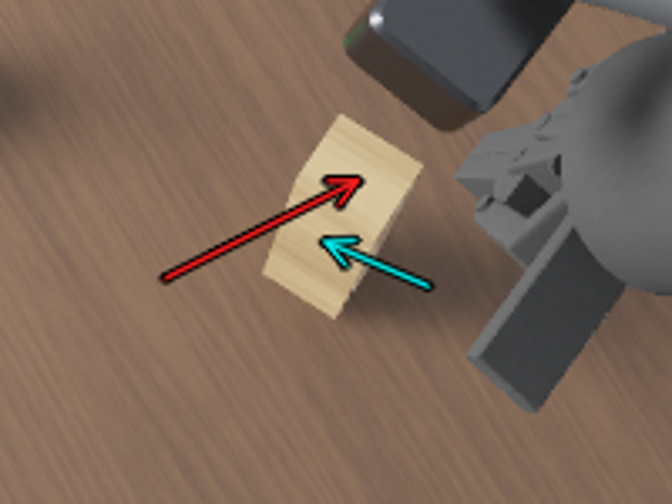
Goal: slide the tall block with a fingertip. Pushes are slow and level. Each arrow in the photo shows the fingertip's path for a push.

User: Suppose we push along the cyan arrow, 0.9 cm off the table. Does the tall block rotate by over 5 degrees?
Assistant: Yes
